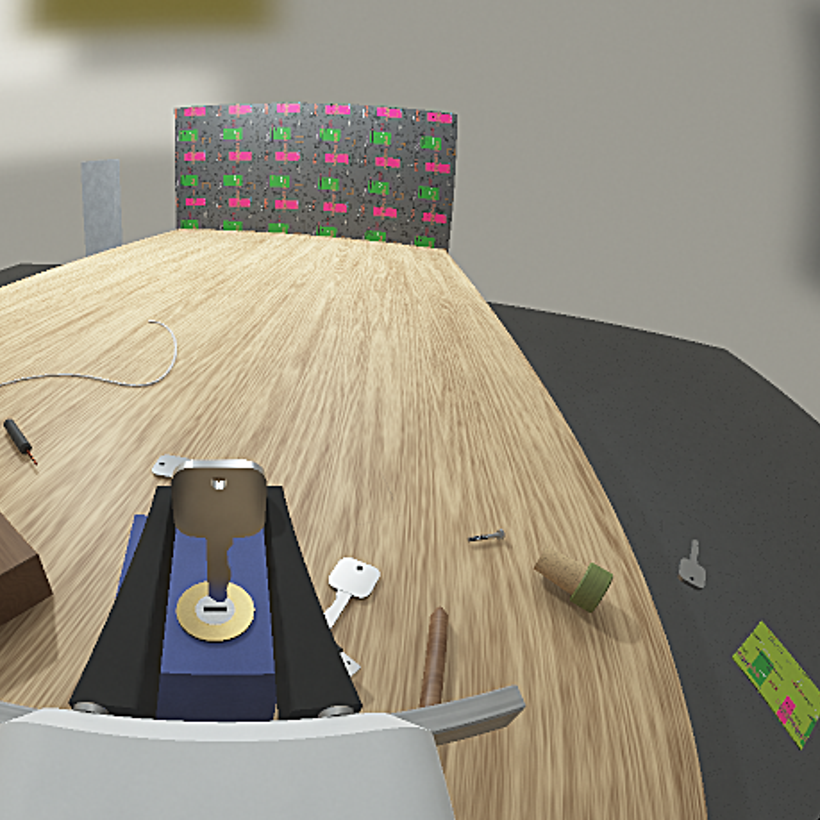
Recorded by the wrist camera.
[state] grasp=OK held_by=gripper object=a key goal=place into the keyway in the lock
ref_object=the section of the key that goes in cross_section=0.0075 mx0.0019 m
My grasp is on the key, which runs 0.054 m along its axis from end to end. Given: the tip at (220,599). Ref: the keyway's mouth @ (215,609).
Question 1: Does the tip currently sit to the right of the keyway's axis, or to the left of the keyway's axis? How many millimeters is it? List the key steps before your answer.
Tip at (220,599), keyway at (215,609)
Gap along the axis ≈ 13.9 mm
Pushed straight in, it lands at (220,623)
Its miss has a component of 5.5 px to the right
Scale that way ≈ 2.96 px/mm
Offset = 5.5 / 2.96 = 1.9 mm
So: 1.9 mm right
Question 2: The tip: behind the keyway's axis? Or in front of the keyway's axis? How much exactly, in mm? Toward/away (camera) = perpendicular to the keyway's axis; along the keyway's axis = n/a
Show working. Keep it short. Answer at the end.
Tip at (220,599), keyway at (215,609)
Gap along the axis ≈ 13.9 mm
Pushed straight in, it lands at (220,623)
Its miss has a component of 14.6 px toward the viewer
Scale that way ≈ 2.3 px/mm
Offset = 14.6 / 2.3 = 6.3 mm
So: 6.3 mm in front
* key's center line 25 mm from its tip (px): (219,546)
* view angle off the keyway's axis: 36°
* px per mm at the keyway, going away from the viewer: 2.3
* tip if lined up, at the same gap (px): (214,584)
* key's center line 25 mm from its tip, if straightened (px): (219,546)
